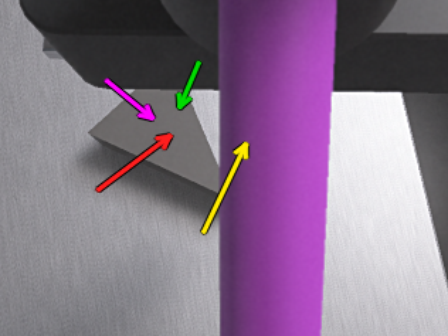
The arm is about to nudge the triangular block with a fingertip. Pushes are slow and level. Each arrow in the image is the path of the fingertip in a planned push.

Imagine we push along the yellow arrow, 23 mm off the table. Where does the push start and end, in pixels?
From (203, 232) to (245, 144)

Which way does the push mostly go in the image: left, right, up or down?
up

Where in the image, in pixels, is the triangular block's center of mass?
(168, 135)

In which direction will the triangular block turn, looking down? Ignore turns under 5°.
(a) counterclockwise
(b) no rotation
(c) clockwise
a
